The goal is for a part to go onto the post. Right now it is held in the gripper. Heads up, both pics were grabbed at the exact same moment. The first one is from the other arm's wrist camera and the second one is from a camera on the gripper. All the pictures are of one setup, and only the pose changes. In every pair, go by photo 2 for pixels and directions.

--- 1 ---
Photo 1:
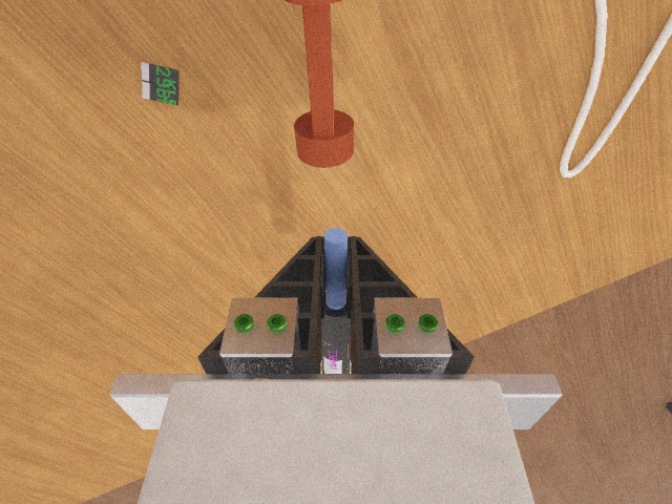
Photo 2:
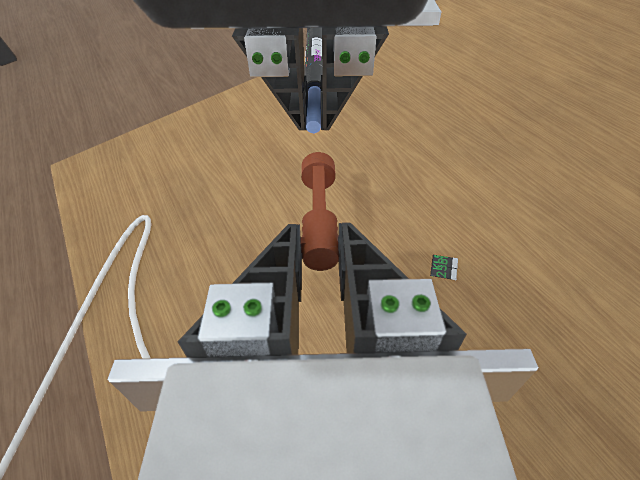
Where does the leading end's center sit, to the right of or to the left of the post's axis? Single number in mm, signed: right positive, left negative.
3
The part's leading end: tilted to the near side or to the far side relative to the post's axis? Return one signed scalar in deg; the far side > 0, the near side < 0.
4
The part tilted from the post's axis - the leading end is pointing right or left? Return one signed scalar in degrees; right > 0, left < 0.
-2
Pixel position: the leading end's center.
[318, 165]

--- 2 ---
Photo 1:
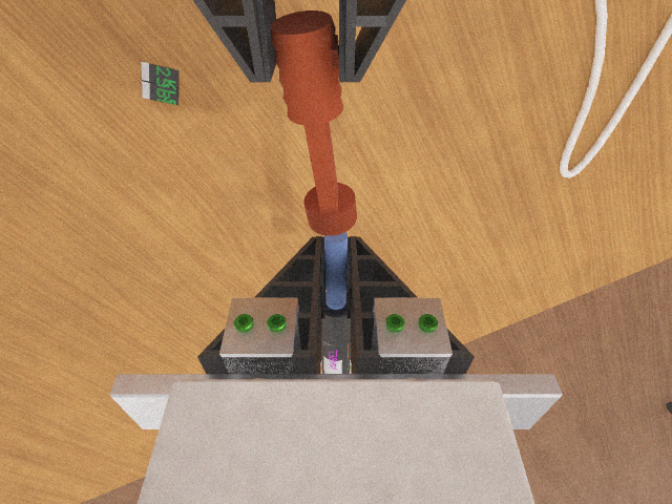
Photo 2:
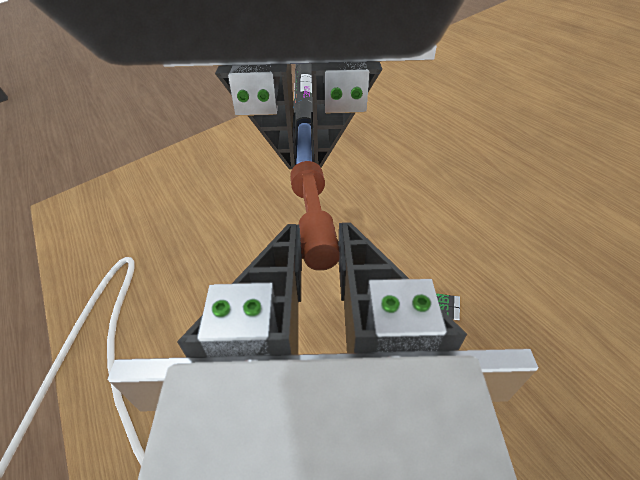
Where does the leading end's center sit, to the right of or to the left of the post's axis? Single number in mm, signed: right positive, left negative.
1
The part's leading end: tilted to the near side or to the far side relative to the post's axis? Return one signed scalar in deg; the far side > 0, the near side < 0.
6
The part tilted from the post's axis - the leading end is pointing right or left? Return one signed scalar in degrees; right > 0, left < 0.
-6
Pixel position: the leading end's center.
[306, 175]

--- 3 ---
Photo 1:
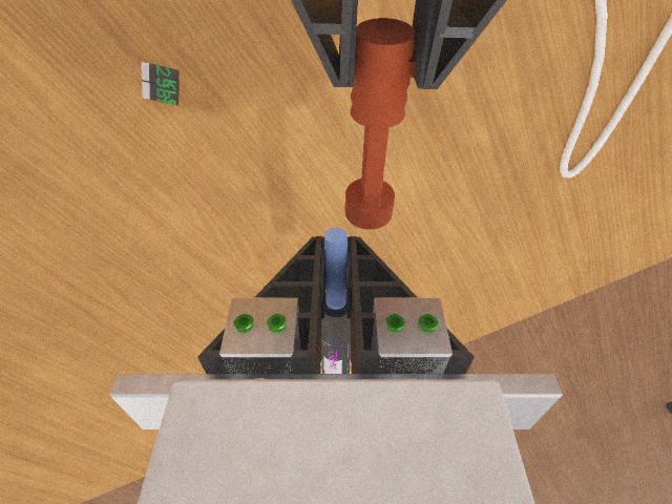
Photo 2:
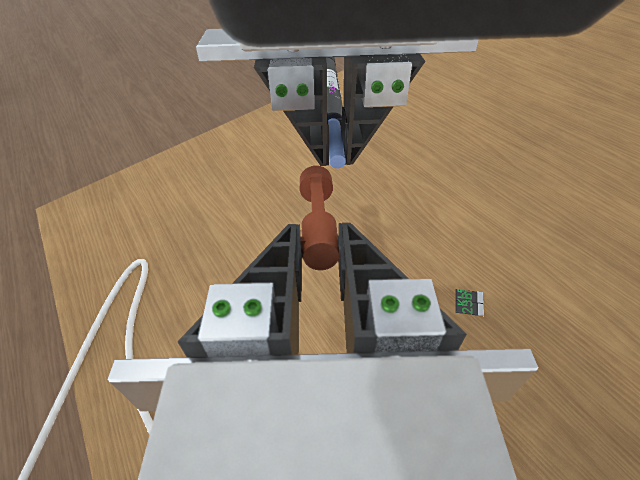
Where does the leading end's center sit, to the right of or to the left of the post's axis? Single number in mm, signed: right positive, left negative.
-11
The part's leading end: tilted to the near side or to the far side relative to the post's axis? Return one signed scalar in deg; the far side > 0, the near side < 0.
9
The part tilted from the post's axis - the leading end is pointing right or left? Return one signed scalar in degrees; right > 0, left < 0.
-1
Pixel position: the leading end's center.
[315, 179]
